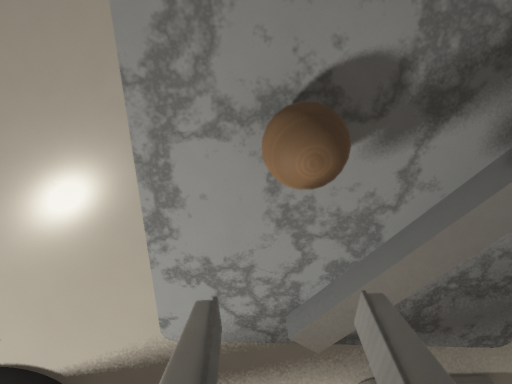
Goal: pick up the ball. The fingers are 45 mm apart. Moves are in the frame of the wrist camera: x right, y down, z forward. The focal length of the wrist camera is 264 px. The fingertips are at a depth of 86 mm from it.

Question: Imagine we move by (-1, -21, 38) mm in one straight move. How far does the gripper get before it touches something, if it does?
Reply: All the way

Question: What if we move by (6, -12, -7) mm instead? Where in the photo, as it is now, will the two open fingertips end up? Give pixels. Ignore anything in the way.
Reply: (238, 285) and (387, 279)

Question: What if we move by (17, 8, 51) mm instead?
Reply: (266, 282) and (352, 279)

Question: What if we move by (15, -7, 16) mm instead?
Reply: (264, 277) and (380, 272)

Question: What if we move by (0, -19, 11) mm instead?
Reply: (224, 247) and (345, 242)
